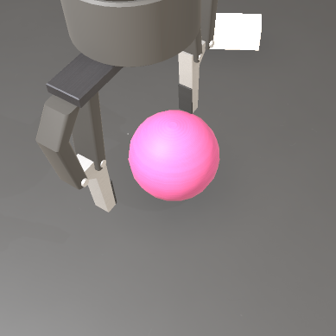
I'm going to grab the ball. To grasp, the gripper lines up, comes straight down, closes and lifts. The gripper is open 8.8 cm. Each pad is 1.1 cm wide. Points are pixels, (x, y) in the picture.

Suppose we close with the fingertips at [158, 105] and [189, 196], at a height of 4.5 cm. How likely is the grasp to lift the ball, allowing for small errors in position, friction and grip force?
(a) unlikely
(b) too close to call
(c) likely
b
